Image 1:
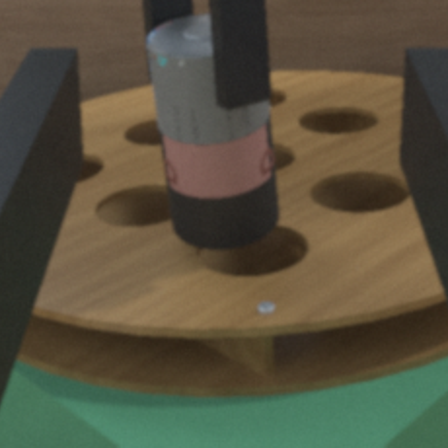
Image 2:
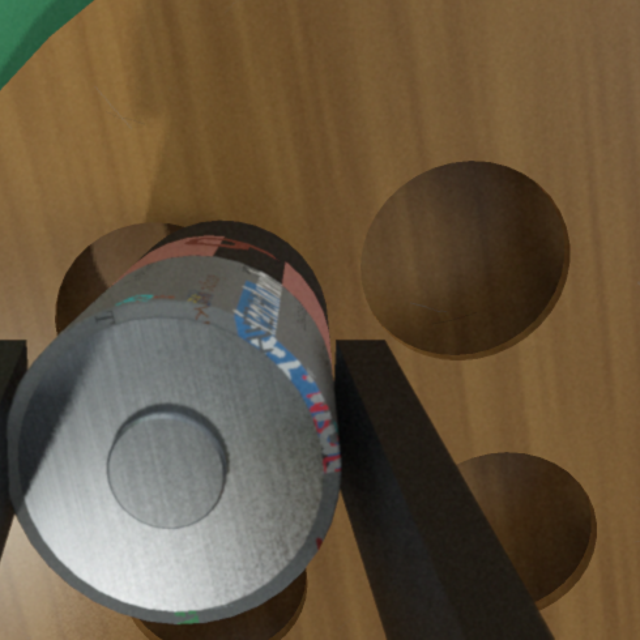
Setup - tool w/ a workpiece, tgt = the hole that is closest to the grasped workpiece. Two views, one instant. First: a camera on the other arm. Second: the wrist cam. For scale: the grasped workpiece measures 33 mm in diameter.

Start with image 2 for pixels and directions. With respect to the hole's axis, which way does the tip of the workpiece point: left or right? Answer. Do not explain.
Right
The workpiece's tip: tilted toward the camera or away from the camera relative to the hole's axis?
Away
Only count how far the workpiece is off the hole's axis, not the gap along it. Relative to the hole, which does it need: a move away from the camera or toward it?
away
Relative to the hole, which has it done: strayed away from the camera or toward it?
toward
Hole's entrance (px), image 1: (252, 248)
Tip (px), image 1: (226, 218)
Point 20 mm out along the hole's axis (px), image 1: (248, 185)
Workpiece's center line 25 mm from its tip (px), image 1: (217, 145)
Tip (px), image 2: (223, 323)
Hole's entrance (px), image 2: (155, 320)
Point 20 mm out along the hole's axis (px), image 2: (148, 365)
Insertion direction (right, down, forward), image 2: [0.03, -0.27, 0.96]
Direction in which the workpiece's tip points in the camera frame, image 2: [0.13, -0.17, 0.98]
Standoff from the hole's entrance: 0.62 cm
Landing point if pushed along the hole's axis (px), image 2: (222, 310)
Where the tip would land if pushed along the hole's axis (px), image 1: (227, 237)
